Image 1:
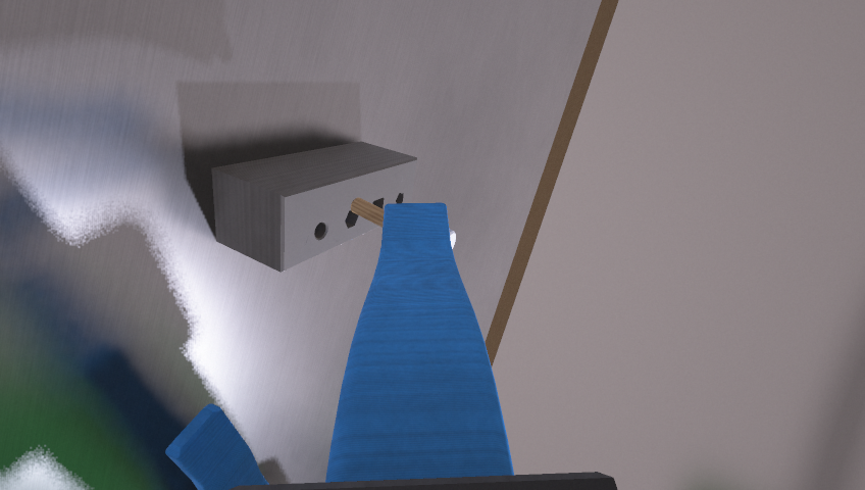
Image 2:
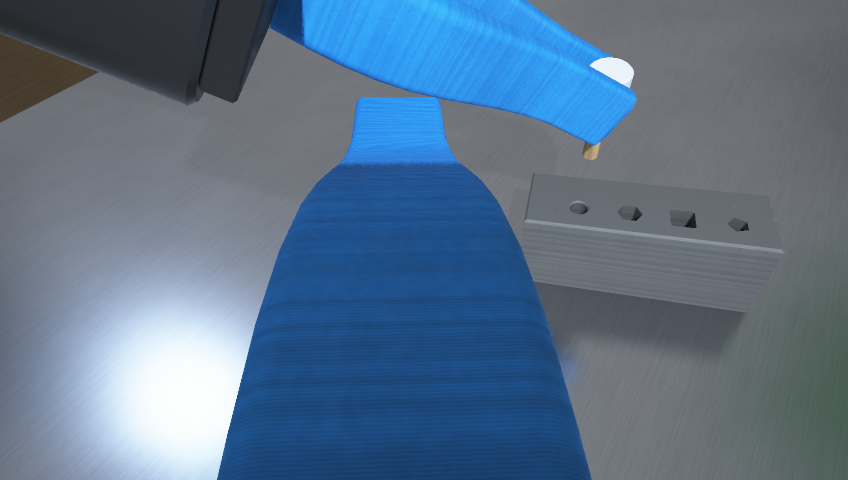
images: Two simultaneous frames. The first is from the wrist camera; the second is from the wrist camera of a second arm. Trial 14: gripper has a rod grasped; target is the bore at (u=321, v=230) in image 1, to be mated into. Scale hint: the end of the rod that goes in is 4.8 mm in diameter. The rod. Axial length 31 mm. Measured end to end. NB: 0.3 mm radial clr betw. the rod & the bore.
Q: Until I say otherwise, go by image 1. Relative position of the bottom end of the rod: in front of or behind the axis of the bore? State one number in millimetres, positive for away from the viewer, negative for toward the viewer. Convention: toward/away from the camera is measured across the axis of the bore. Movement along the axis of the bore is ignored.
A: -4.8
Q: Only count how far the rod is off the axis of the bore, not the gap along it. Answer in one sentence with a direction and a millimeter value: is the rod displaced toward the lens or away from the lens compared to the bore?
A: It is displaced 4.8 mm toward the lens.
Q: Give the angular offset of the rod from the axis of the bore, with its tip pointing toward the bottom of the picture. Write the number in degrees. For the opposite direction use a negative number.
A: -6
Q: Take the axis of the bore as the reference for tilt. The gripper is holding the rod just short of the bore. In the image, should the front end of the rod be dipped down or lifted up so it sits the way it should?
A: down
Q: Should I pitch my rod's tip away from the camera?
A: Yes.
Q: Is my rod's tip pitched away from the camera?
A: No.
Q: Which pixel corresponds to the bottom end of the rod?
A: [354, 204]
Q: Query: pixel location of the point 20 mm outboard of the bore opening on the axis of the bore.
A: [372, 251]
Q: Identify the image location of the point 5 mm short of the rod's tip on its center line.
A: [368, 211]
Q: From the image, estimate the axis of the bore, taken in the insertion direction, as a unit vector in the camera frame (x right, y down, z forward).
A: [-0.86, -0.33, 0.39]
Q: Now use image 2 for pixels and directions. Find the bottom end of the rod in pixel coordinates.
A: [589, 155]
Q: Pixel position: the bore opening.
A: [578, 207]
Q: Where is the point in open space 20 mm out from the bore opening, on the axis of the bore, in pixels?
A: [588, 155]
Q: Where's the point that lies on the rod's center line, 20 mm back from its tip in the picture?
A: [602, 104]
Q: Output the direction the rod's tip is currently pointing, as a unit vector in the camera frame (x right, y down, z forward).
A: [0.09, 0.58, 0.81]
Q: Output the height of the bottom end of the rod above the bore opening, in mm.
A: 11.2
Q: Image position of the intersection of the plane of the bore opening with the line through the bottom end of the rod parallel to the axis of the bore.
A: [584, 183]
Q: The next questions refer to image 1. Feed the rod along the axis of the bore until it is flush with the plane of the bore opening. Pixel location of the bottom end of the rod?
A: [325, 193]
